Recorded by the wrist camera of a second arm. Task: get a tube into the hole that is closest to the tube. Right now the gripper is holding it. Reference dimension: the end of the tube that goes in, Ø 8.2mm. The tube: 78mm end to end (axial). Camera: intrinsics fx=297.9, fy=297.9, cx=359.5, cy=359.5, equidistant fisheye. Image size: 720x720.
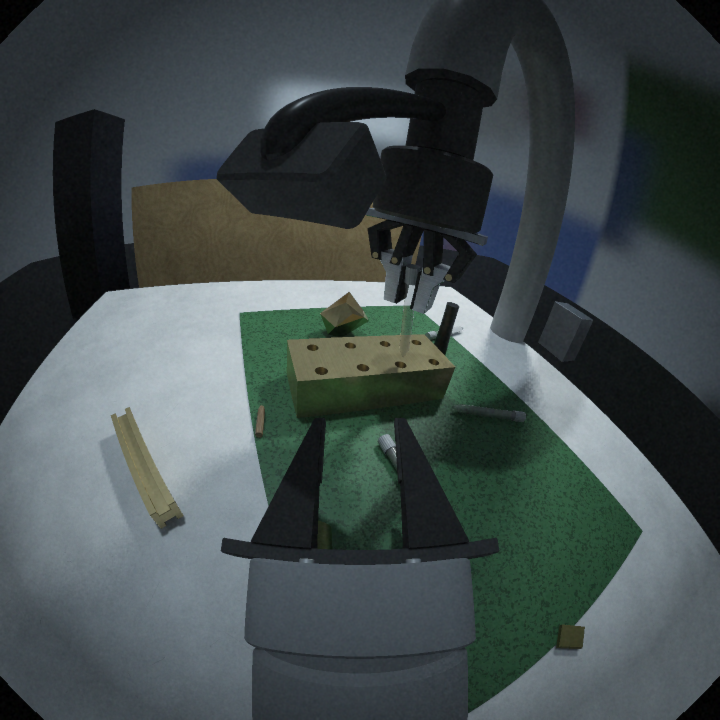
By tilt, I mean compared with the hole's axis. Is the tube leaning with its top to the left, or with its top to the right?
Top to the left

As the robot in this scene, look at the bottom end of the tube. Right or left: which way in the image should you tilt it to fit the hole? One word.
left

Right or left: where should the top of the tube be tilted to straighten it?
right

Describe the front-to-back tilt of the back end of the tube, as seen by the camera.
Leaning toward the camera

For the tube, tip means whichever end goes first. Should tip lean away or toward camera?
toward

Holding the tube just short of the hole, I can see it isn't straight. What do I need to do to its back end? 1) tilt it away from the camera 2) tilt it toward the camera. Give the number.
1
